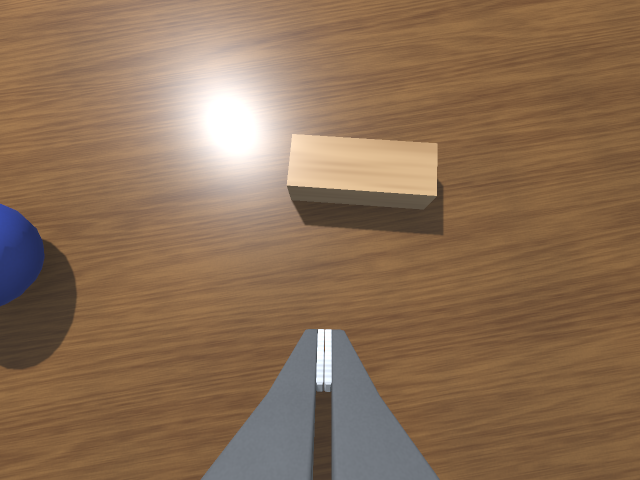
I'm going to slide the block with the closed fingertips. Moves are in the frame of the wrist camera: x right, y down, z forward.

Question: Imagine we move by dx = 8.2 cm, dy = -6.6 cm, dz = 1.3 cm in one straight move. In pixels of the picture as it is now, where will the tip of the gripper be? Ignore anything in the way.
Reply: [530, 156]

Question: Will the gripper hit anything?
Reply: No
